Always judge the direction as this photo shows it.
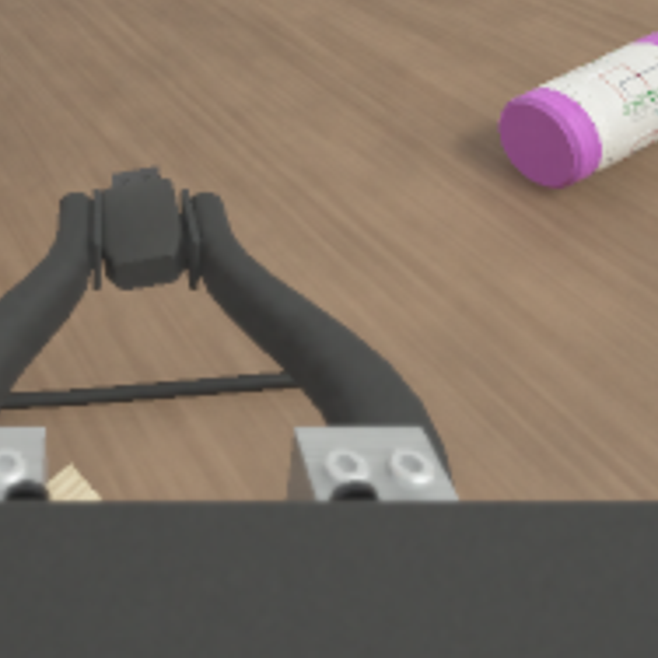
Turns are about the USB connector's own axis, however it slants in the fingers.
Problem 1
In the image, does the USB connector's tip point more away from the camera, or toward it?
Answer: away
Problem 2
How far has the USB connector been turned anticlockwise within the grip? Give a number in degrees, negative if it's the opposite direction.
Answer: 11
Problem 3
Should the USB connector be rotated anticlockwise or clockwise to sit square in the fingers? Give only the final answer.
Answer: clockwise
